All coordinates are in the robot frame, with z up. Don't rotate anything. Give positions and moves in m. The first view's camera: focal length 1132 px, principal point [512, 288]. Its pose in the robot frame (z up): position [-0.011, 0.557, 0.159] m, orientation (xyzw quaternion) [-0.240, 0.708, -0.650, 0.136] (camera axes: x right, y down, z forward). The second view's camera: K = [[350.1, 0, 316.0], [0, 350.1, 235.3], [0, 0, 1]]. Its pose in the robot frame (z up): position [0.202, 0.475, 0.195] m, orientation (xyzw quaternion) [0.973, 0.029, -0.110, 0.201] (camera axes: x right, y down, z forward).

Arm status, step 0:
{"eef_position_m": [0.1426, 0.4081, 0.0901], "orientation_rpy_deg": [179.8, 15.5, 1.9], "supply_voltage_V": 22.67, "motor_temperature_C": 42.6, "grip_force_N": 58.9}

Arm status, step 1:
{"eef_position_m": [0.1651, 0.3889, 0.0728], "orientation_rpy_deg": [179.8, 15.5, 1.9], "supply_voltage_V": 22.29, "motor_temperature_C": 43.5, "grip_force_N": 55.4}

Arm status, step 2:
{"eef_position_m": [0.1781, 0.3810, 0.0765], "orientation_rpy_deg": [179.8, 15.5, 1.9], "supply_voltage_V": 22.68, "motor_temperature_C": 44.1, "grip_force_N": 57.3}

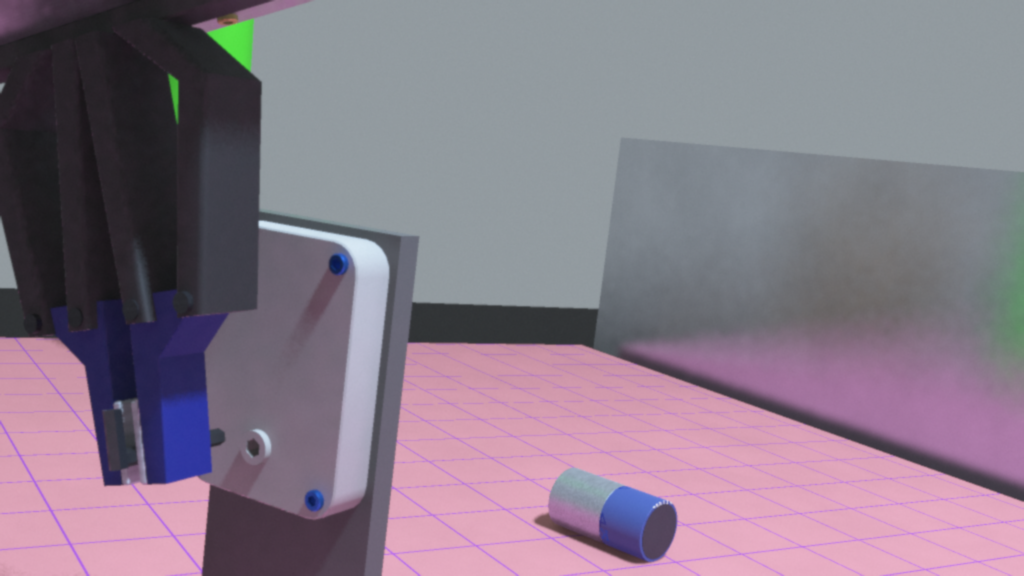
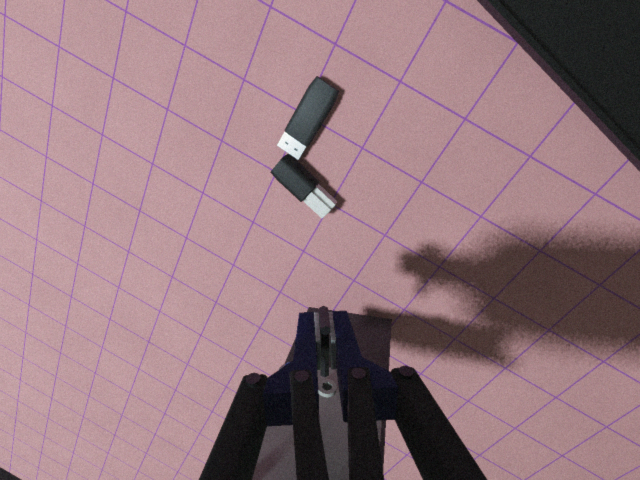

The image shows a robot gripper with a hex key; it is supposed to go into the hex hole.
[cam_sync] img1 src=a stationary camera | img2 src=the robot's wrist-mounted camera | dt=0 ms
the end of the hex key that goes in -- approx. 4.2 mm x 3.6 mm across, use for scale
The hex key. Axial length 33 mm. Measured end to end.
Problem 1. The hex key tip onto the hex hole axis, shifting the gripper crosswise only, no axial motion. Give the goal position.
[0.1784, 0.3810, 0.0716]
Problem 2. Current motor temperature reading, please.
44.1 C
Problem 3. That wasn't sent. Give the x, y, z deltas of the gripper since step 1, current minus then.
[0.0130, -0.0079, 0.0037]
